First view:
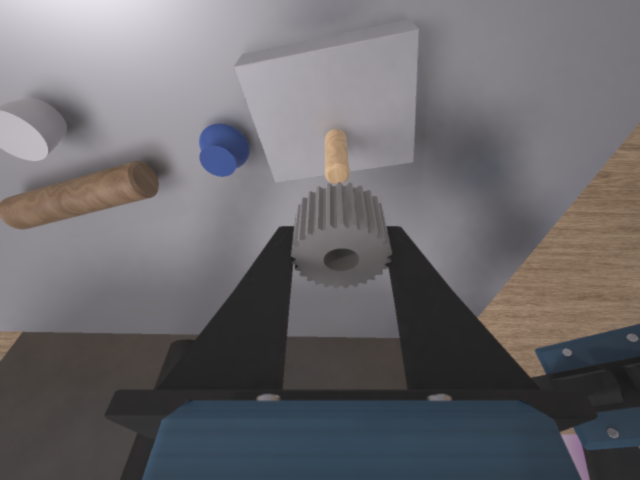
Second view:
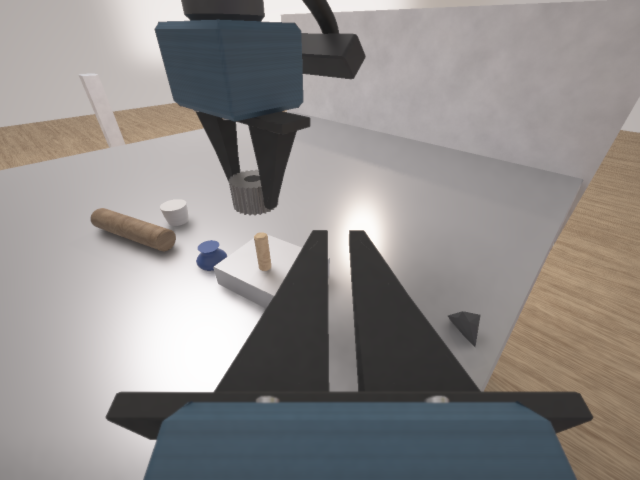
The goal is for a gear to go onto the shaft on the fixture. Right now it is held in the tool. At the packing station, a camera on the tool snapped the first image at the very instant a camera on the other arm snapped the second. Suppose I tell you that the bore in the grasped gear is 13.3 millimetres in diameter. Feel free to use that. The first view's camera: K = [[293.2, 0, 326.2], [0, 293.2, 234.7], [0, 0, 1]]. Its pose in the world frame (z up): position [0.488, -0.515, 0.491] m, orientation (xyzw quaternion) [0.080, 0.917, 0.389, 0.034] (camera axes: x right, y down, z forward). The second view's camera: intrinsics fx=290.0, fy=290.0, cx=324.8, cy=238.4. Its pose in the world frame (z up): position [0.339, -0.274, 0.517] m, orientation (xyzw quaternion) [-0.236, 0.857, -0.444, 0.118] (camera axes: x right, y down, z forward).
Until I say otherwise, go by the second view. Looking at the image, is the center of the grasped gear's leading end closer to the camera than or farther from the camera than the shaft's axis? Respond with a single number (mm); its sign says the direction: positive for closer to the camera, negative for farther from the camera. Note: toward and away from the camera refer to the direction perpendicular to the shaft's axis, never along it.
-0.2
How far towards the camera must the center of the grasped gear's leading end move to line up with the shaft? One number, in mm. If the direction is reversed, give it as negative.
0.2
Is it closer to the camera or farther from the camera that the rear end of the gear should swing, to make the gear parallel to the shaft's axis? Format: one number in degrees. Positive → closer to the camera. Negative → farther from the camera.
0
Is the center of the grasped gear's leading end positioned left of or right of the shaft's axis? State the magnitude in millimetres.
0.3 mm right
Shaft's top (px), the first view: (337,175)
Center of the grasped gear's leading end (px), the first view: (339,217)
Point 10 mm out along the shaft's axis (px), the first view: (337,188)
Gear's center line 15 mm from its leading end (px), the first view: (340,244)
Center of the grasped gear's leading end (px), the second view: (256,204)
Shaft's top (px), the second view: (260,235)
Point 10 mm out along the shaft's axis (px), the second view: (259,225)
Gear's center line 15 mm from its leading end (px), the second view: (254,187)
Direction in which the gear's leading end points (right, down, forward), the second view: [-0.01, 0.82, 0.58]
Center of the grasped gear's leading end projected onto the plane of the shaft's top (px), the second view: (260,235)
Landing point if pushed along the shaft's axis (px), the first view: (337,175)
